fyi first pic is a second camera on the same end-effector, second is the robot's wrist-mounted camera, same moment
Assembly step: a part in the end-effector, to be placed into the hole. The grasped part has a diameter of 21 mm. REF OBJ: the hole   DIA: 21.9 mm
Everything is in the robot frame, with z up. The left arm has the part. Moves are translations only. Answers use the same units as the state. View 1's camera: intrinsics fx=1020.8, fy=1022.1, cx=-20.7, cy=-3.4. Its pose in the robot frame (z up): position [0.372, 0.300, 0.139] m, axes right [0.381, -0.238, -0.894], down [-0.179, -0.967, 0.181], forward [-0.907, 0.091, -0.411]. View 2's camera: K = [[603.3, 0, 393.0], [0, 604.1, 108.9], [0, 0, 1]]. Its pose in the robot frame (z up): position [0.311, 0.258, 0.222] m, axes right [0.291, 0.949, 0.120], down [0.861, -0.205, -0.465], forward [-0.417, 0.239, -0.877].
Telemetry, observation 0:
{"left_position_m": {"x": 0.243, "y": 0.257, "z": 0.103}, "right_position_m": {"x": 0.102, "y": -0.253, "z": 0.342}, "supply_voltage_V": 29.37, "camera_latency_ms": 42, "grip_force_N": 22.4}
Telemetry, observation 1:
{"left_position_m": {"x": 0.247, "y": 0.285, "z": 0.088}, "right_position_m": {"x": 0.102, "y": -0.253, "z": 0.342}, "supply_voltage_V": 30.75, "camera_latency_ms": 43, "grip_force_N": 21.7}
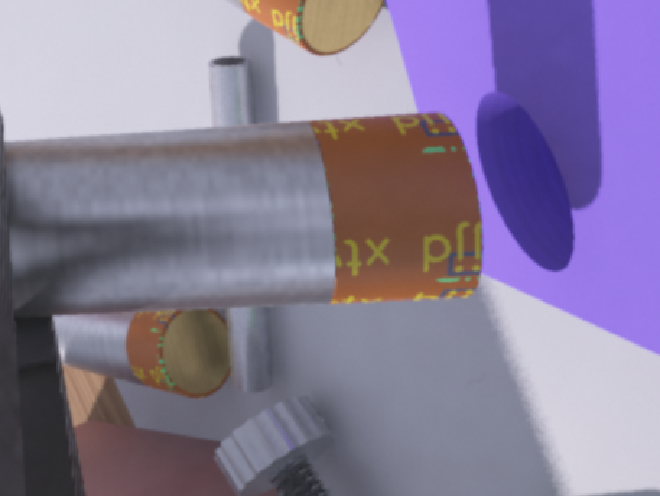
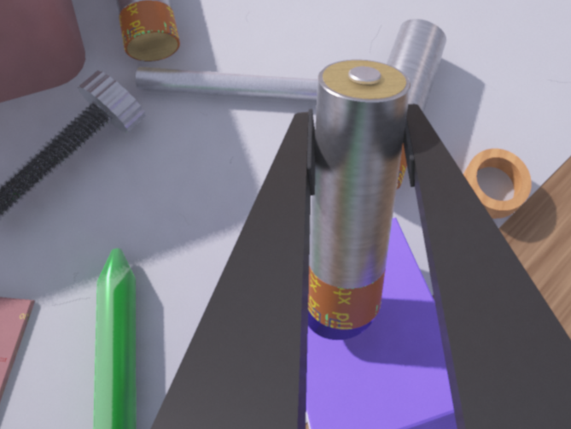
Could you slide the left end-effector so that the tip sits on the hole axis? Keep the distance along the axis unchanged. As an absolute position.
{"x": 0.242, "y": 0.285, "z": 0.085}
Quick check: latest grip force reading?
21.7 N
